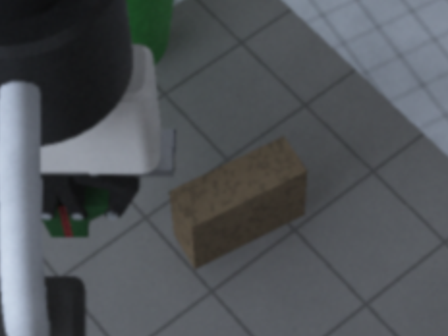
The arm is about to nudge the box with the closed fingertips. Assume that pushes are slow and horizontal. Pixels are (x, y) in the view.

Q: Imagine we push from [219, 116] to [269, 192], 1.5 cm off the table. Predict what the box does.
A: It slides, and turns clockwise by about 30° (seen from above).

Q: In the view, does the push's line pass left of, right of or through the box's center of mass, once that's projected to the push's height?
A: Right of it

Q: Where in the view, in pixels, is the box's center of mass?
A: [239, 203]

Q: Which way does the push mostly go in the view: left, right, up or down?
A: down
